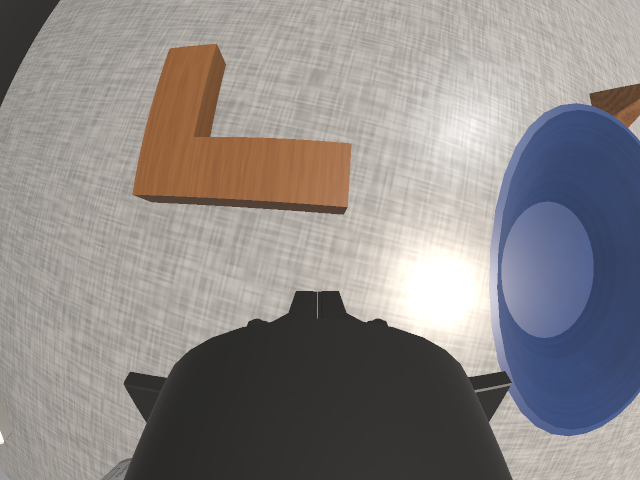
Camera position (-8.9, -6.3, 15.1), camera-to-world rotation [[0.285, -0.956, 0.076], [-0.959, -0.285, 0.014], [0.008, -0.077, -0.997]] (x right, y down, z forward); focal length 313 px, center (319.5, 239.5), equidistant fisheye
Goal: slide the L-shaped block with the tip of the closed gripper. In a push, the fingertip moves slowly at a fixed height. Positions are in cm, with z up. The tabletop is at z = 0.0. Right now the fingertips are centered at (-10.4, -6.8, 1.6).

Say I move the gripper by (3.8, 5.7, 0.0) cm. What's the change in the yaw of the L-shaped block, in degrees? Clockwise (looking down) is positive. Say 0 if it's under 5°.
0
